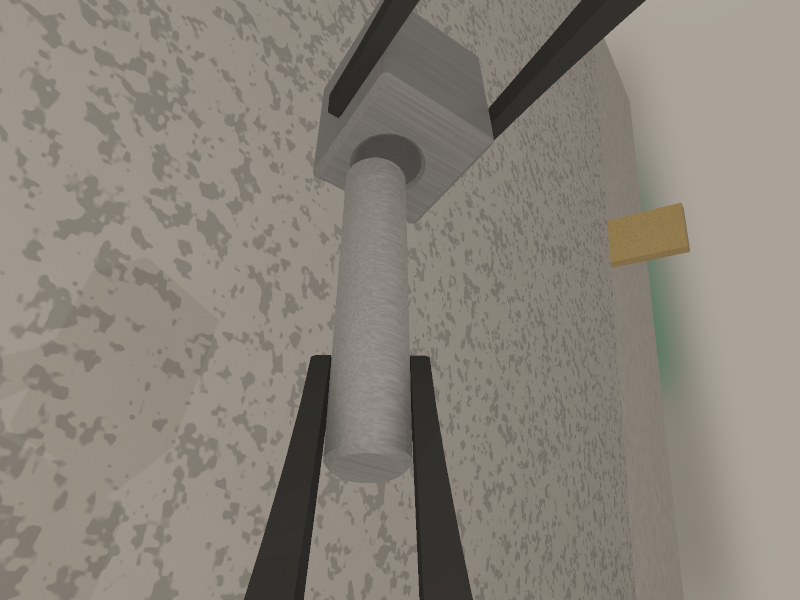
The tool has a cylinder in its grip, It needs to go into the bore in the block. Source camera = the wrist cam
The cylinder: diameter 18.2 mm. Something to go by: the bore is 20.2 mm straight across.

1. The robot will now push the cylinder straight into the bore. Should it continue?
No. Shift the cylinder 3.6 mm right and 5.1 mm closer to the camera. Then slide it straight in.

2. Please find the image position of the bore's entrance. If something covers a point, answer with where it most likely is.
(387, 165)

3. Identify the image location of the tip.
(375, 179)

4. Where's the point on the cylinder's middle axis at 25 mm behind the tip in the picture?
(374, 237)

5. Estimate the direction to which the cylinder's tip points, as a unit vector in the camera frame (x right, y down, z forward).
[-0.01, -0.78, 0.63]

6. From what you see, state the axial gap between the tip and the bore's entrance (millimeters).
0.3

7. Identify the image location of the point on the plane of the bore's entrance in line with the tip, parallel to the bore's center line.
(375, 178)
